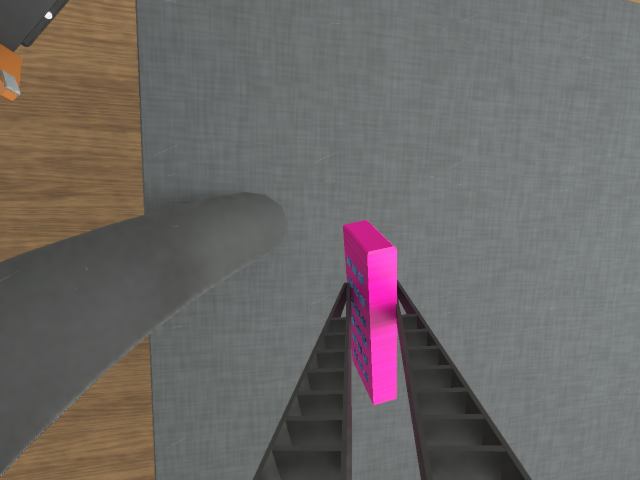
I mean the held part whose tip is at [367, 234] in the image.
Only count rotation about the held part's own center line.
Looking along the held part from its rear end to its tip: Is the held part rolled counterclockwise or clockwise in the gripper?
Clockwise

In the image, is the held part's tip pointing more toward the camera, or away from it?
Toward

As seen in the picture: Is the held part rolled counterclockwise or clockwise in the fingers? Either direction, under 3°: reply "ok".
Counterclockwise
